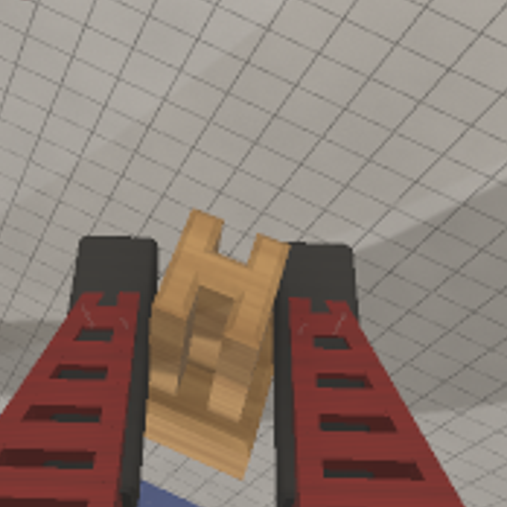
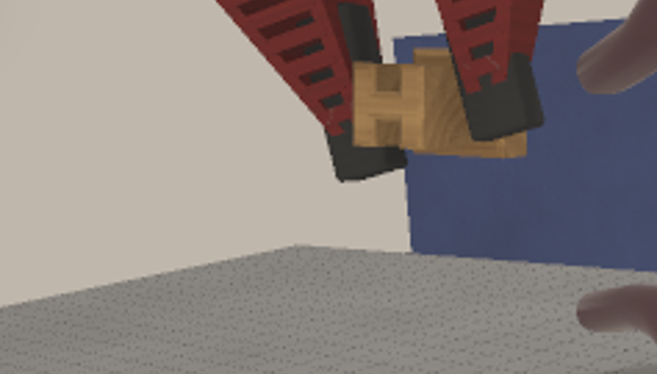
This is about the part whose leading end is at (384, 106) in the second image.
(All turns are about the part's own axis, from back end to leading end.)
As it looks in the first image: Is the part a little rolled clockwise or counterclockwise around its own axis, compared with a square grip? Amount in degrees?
clockwise, 18 degrees

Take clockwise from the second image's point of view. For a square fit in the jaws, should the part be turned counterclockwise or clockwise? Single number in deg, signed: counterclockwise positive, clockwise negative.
18

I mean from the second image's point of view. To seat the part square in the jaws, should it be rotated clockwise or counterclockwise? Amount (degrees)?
counterclockwise, 18 degrees
